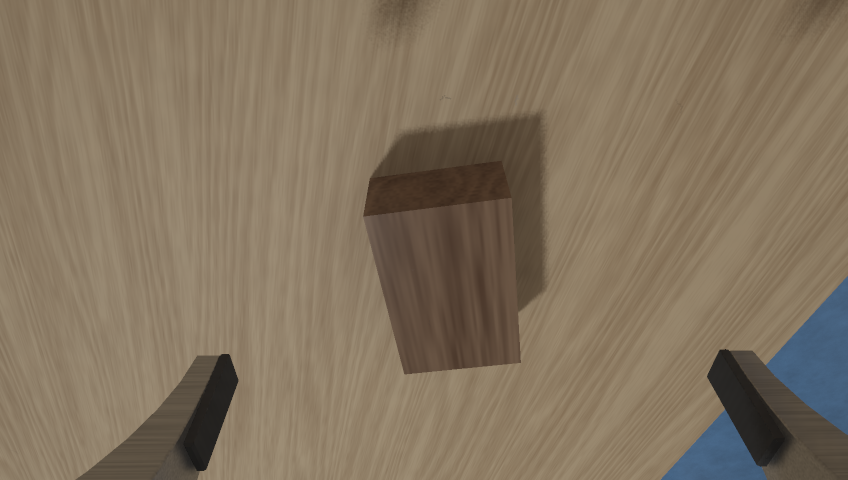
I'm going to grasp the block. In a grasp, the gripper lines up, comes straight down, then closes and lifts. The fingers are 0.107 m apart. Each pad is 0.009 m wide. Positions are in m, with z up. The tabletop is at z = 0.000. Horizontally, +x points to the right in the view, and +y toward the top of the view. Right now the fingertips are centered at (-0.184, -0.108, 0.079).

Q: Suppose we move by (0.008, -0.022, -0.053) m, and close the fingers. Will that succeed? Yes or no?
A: No

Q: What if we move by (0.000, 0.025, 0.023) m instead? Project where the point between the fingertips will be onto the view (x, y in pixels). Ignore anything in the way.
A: (493, 373)

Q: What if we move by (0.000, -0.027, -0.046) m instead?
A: (457, 310)
